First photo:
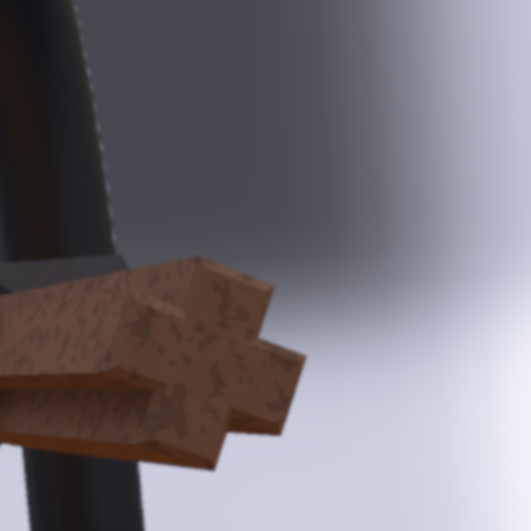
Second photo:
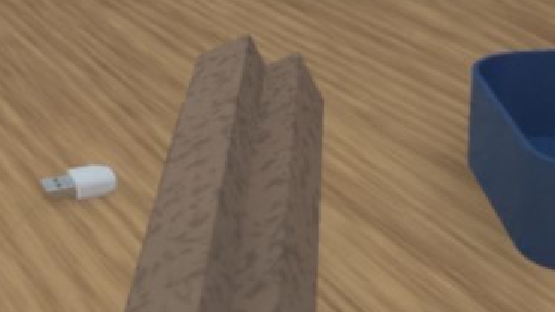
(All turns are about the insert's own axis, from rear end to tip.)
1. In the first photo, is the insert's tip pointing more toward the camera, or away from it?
toward
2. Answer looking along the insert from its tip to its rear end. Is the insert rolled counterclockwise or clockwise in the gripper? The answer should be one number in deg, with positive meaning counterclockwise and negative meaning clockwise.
-24.4
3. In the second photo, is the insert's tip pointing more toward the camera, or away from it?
away
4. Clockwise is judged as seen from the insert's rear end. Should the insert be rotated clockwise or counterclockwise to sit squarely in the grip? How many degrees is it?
clockwise, 24.4°
